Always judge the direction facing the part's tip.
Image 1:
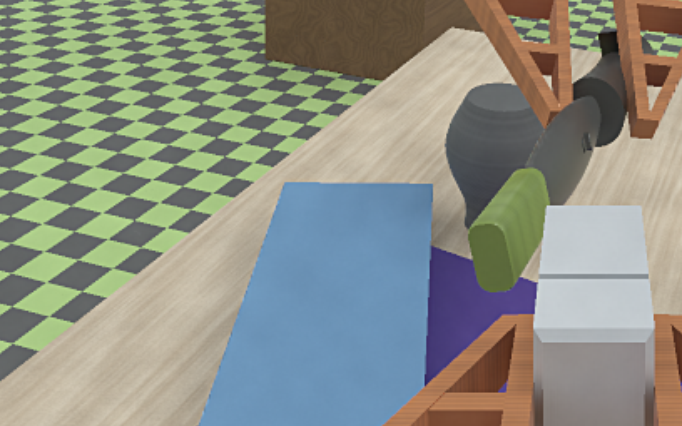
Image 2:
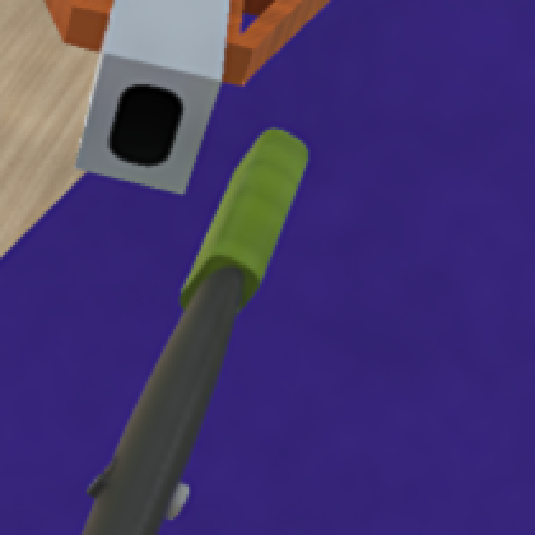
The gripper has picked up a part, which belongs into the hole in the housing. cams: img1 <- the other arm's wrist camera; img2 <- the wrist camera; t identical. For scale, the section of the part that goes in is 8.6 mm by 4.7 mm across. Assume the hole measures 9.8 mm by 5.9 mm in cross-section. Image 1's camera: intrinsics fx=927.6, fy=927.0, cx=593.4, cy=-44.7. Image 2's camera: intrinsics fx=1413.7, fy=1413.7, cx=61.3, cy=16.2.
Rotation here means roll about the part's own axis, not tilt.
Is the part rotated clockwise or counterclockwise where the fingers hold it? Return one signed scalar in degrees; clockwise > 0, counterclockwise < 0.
-21
